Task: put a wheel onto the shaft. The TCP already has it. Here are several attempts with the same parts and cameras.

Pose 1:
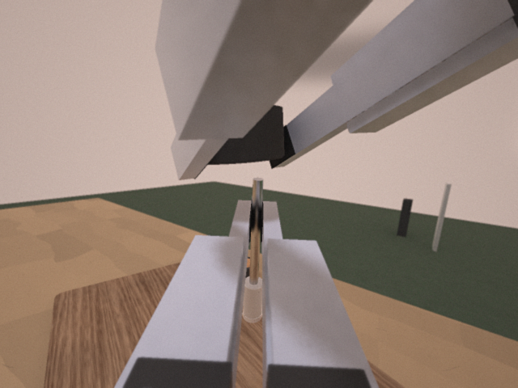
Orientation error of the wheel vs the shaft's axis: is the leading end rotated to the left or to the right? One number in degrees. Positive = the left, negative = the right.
-6
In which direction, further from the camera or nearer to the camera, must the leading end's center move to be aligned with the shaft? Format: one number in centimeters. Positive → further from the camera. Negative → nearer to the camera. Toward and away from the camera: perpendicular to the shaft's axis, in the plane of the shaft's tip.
0.11
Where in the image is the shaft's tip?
(258, 179)
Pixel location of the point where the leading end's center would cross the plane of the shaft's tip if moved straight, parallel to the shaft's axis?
(239, 179)
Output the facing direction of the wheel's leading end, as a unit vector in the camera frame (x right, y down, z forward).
[0.07, 0.97, 0.25]

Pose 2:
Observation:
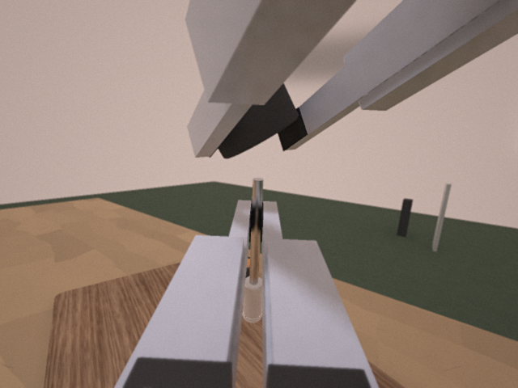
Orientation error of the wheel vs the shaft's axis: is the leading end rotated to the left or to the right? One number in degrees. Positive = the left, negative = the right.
-31
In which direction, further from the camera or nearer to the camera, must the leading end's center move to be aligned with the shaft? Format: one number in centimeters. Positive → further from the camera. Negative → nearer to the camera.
-1.04
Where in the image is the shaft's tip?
(258, 179)
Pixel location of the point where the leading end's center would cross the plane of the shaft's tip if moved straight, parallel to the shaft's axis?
(258, 173)
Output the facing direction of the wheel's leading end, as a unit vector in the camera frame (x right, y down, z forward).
[0.49, 0.82, 0.30]
